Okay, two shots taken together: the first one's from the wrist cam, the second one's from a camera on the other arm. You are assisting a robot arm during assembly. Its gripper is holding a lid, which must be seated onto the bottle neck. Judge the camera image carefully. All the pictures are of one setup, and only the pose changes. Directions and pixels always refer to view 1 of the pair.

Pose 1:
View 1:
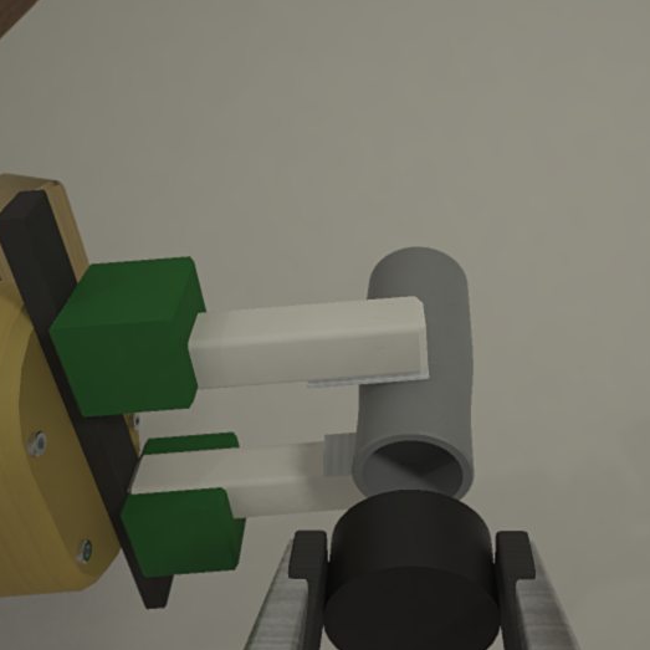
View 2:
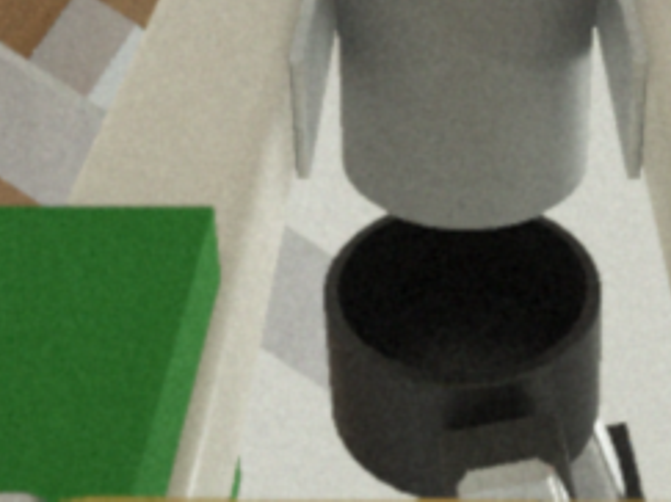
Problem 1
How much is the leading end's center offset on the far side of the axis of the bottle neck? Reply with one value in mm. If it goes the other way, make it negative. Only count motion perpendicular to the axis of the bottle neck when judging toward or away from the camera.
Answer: 0.1

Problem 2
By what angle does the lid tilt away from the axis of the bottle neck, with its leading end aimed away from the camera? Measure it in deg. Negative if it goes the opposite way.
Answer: 1.8

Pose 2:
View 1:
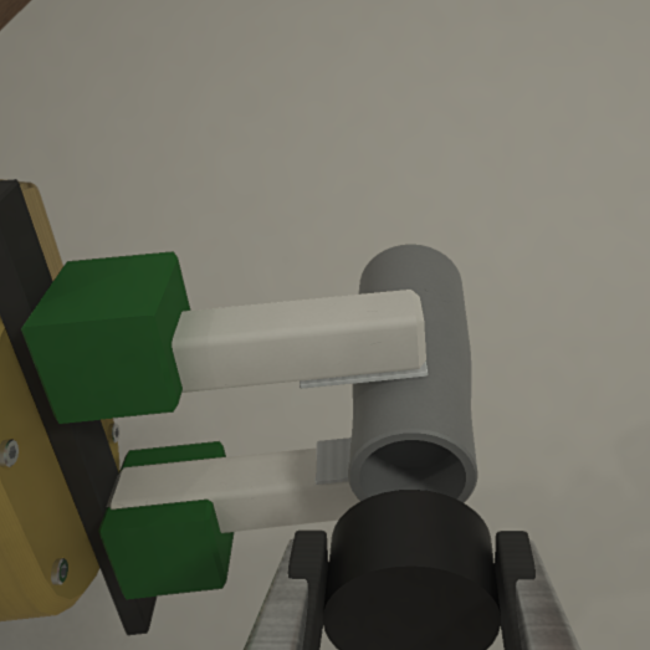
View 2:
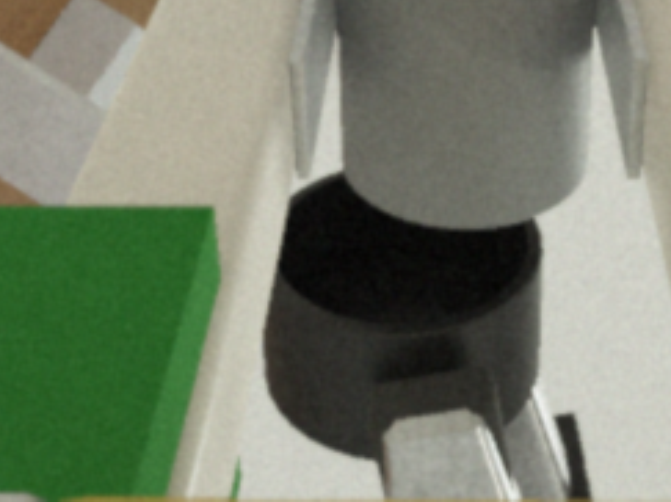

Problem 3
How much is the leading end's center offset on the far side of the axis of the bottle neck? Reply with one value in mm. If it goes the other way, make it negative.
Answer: 6.9

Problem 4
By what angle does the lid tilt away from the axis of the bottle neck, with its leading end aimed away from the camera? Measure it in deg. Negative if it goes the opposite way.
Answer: 0.0

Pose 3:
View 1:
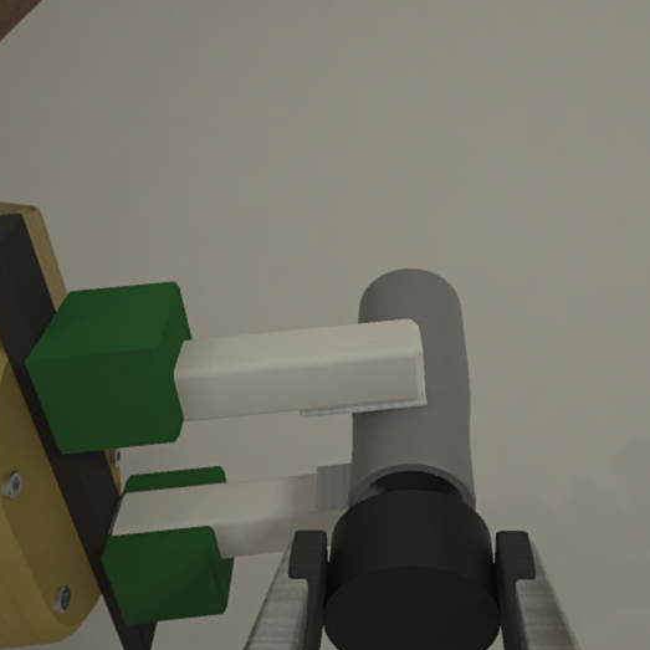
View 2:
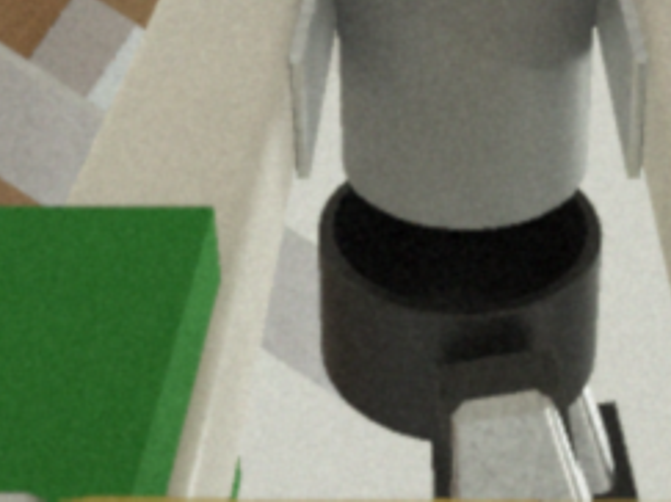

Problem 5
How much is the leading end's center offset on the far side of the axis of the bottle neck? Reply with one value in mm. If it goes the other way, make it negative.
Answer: 0.4

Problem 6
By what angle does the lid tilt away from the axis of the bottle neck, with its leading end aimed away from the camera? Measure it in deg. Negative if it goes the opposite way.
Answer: -0.3

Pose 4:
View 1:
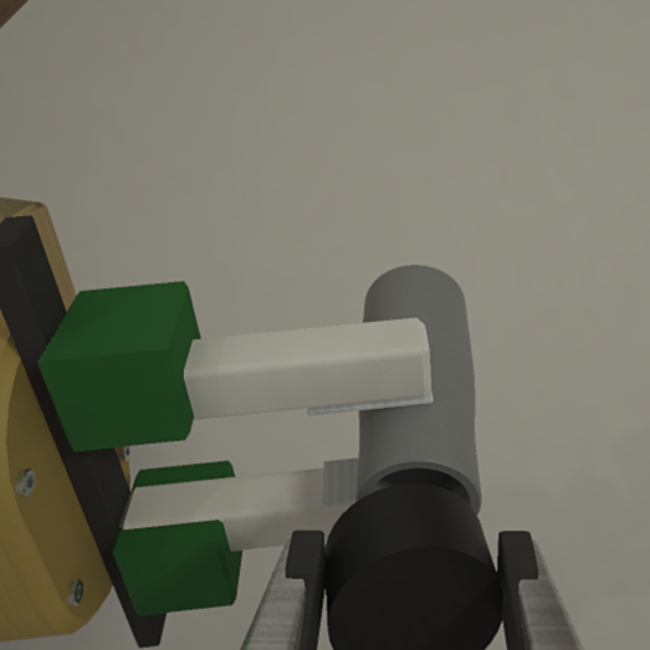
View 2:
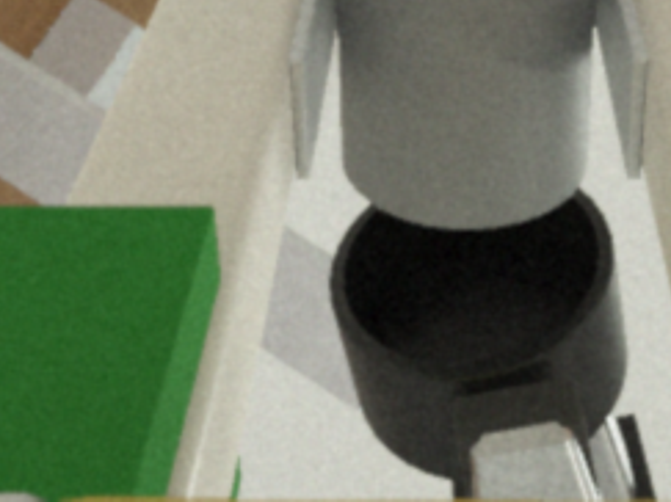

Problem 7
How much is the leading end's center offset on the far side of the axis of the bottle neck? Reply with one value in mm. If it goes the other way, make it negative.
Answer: -0.5

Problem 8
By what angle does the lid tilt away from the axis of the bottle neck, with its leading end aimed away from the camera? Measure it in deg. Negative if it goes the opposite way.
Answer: 9.8
